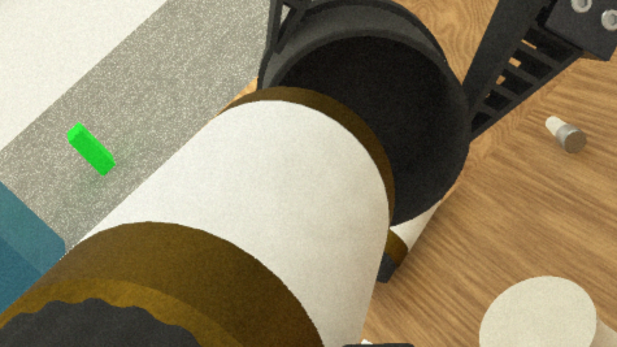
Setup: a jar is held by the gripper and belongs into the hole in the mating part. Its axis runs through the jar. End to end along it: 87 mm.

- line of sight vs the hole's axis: 21°
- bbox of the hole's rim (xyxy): [266, 36, 463, 223]
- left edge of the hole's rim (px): [266, 143]
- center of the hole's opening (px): [364, 132]
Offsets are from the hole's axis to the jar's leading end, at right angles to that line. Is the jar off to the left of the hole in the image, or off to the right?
It's off to the left.
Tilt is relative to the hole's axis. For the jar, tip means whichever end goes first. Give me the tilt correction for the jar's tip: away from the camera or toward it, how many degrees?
Toward the camera, 2°
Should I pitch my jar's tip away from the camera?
No.
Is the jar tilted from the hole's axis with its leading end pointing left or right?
right
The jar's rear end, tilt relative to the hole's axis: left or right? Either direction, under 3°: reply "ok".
left
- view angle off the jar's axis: 27°
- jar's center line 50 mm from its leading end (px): [204, 327]
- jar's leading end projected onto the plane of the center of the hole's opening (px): [294, 158]
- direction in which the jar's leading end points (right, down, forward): [0.29, -0.16, 0.94]
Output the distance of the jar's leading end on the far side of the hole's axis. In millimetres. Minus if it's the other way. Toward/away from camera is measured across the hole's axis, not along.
3.8
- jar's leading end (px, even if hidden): [294, 181]
